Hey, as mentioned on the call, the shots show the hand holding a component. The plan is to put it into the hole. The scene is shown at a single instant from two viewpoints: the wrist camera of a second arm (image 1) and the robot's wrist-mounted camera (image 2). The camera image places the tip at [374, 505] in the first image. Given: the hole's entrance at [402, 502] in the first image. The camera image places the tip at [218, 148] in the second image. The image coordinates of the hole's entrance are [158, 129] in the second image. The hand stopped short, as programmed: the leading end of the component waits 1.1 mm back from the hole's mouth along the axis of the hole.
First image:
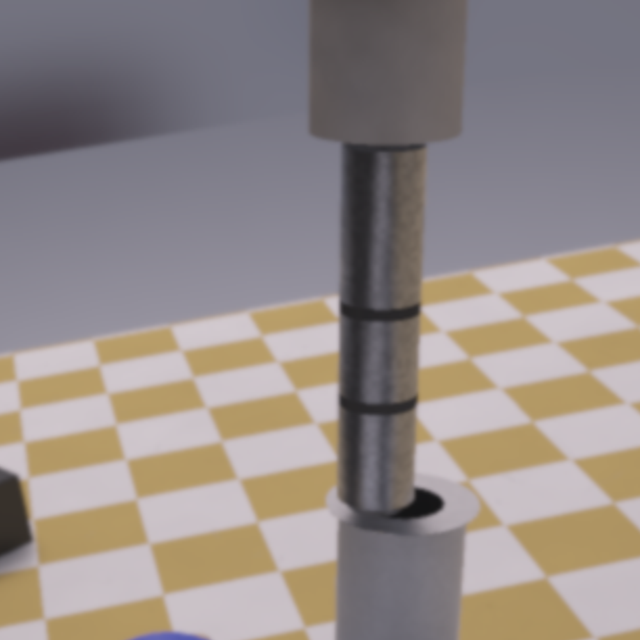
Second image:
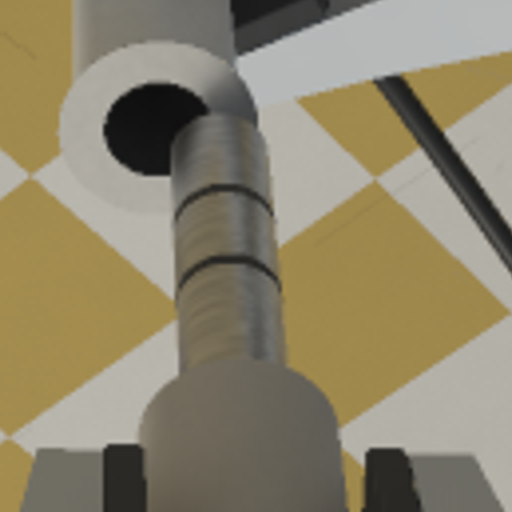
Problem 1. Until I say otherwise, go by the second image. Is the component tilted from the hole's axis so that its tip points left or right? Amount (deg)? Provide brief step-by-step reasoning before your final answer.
Tip at [218, 148]
30 mm back along its center line: [238, 440]
If it were straight, that would be at [245, 433]
The difference has a component of 7.0 px left
At about 18.05 px/mm, that's 7.0 / 18.05 = 0.4 mm
Its tail end leans asin(0.4 / 30) = 1° that way, so its tip points right
Final answer: 1 degree right
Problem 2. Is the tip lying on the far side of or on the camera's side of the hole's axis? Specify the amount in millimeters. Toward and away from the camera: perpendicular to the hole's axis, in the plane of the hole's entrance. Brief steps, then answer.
The second image: tip at [218, 148], hole at [158, 129]
The first image: tip at [374, 505], hole at [402, 502]
Let g be the gap along the axis, d the offset away from the second image's camera, and s the offset to the right in the second image
s ≈ 3.8 mm
In the second image it looks 1.4 mm out along the axis: 0.52 g + 0.86 d - 0.02 s = 1.4
In the first image it looks -0.4 mm out along the axis: 0.91 g + 0.13 d - 0.39 s = -0.4
Solving: g = 1.0 mm, d = 1.1 mm
Final answer: 1.1 mm to the far side
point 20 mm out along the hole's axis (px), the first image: [413, 270]
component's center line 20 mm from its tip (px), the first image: [381, 266]
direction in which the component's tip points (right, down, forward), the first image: [0.00, 0.90, 0.43]
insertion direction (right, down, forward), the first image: [-0.01, 0.90, 0.44]
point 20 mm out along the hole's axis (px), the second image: [168, 307]
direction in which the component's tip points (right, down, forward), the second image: [-0.01, -0.56, 0.83]
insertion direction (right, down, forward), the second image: [-0.02, -0.55, 0.84]
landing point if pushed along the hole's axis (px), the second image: [218, 139]
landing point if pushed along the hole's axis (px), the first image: [374, 517]
